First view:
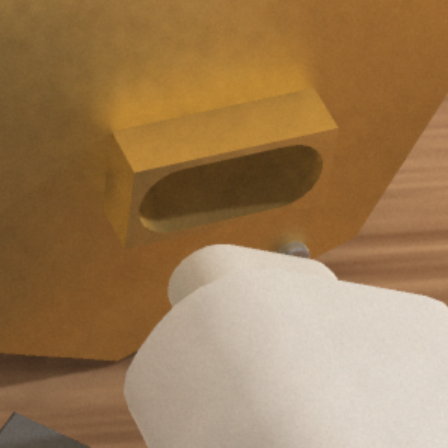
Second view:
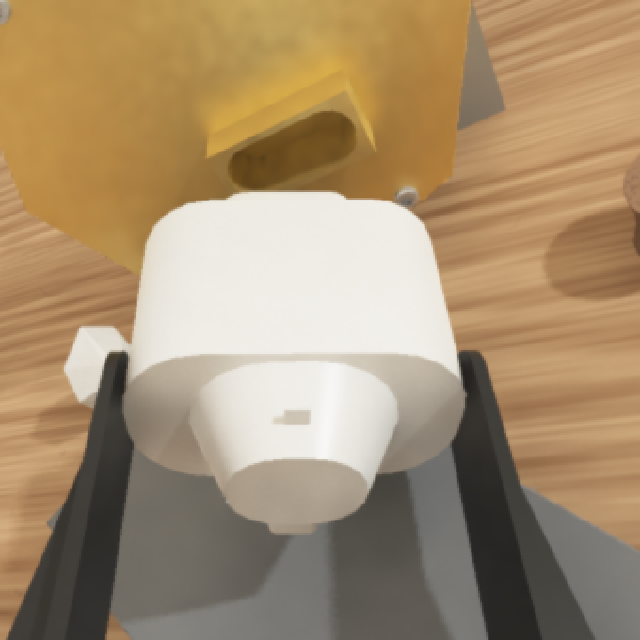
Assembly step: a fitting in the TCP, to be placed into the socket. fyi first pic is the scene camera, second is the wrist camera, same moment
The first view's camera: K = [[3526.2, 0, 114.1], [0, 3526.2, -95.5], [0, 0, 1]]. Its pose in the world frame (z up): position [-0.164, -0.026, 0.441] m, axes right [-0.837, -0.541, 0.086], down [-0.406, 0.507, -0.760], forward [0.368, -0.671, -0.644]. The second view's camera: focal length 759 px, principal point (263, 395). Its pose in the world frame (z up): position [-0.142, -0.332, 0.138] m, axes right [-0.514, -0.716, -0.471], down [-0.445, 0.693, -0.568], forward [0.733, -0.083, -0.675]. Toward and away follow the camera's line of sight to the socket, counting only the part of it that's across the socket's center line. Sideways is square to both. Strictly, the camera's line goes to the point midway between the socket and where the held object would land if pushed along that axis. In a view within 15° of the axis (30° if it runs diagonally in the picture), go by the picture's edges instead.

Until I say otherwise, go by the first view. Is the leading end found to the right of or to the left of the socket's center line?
left

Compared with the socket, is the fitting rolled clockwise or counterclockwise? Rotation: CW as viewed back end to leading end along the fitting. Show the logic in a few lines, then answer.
Across its leading end, its midline runs from (227, 311) to (271, 252)
Matched to the socket, that would run from (244, 310) to (253, 252)
So it's rolled about 28° clockwise
Final answer: clockwise

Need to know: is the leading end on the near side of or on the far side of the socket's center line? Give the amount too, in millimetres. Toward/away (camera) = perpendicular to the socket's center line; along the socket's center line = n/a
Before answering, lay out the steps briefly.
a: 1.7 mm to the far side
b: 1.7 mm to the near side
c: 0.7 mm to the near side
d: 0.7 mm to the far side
The first view: leading end at (249, 281), socket at (231, 188)
The second view: leading end at (285, 217), socket at (290, 155)
Let g be the gap along the axis, d the offset away from the first view's camera, and s the offset to the right in the first view
s ≈ -4.8 mm
In the first view it looks 13.9 mm out along the axis: 0.78 g + 0.62 d = 13.9
In the second view it looks -1.8 mm across the axis (right is positive): 0.77 d + 0.64 s = -1.8
Solving: g = 16.5 mm, d = 1.7 mm
Final answer: a

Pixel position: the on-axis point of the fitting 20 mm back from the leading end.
(301, 373)

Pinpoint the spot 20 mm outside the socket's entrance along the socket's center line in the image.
(282, 276)

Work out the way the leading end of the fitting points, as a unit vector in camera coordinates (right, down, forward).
[-0.37, -0.62, 0.69]

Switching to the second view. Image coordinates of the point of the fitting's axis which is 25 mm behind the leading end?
(288, 293)

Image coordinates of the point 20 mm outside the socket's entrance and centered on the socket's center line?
(293, 208)

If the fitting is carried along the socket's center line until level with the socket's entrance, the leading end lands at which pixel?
(284, 174)

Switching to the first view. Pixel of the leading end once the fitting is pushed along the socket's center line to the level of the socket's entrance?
(208, 209)
